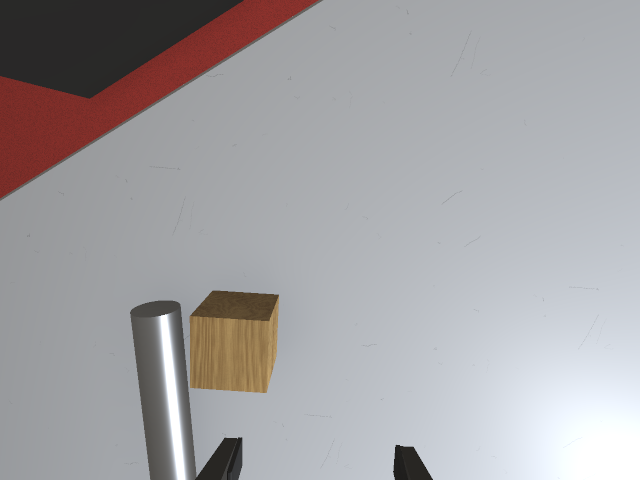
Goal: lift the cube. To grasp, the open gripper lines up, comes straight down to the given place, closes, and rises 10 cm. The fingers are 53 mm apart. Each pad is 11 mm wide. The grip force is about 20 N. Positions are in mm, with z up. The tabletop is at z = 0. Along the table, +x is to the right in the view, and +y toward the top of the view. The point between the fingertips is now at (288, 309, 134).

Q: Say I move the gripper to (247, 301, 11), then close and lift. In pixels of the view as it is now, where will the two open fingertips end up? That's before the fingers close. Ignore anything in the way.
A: (221, 326) and (301, 330)

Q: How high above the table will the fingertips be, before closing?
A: 11 mm

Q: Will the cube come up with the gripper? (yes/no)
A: no

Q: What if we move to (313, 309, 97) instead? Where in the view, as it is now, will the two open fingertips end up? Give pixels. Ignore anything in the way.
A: (318, 390) and (439, 396)
